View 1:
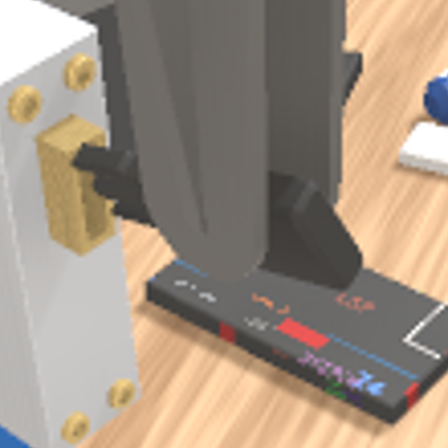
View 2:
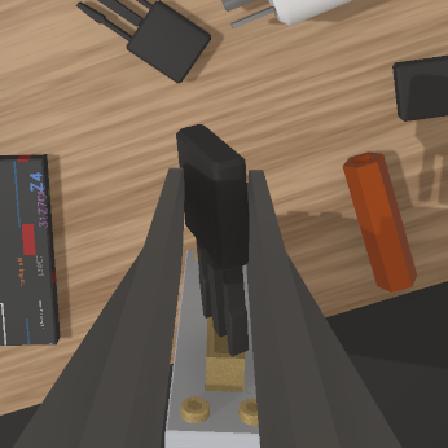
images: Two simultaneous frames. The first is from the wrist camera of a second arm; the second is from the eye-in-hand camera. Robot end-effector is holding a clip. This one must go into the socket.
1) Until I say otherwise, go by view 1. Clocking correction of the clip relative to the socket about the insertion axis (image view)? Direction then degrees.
CW 25 deg
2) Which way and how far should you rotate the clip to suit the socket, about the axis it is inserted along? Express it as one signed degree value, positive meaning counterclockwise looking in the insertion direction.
-25°
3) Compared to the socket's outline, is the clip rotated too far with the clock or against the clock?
against
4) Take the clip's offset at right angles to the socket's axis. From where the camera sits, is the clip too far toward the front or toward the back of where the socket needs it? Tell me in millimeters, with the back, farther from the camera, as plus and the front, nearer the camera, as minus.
-2.8 mm
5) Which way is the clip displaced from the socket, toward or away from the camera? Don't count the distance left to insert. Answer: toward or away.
toward
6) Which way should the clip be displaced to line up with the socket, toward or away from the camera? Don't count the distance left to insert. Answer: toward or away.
away
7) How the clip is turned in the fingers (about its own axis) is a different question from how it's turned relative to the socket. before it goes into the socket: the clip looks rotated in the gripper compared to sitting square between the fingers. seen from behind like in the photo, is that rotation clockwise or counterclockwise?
counterclockwise
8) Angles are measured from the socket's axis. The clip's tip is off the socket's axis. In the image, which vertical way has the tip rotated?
Down
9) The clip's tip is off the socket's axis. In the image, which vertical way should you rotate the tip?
Up
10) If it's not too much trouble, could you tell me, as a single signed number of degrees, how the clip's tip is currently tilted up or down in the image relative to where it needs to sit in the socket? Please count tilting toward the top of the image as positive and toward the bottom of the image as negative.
-10°
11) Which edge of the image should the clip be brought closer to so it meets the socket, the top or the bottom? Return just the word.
bottom
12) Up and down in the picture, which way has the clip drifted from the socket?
Up
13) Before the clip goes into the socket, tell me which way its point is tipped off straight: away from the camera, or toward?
Away
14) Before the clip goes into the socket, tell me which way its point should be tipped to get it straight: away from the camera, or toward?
Toward
